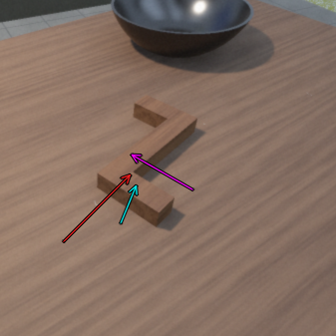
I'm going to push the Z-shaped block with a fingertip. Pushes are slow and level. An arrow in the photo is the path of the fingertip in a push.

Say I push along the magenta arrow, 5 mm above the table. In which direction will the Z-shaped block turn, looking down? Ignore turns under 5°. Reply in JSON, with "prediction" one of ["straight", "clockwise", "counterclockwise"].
{"prediction": "clockwise"}
